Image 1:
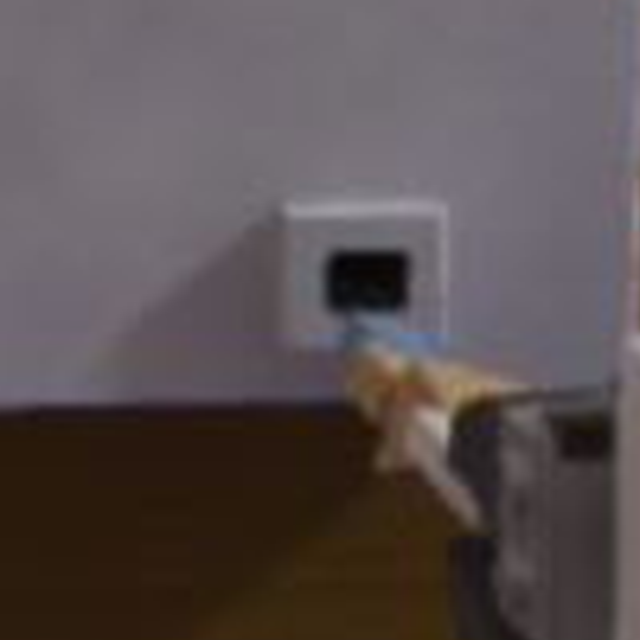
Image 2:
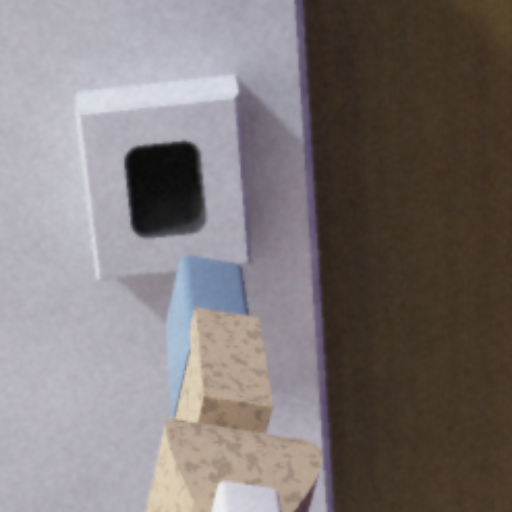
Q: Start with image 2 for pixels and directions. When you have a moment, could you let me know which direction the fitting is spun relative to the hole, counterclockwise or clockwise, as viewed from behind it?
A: Clockwise
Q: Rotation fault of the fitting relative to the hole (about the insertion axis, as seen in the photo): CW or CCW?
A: CW
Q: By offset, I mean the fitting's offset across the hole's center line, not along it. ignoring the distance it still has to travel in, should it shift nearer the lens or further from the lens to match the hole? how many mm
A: nearer the lens, 2.8 mm
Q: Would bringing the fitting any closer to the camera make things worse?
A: No
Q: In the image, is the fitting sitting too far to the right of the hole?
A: Yes
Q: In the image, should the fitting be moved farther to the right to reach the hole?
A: No
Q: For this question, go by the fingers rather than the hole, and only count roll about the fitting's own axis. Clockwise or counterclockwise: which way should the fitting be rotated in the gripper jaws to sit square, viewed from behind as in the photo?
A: Counterclockwise
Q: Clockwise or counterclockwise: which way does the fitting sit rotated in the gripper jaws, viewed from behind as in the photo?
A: Clockwise
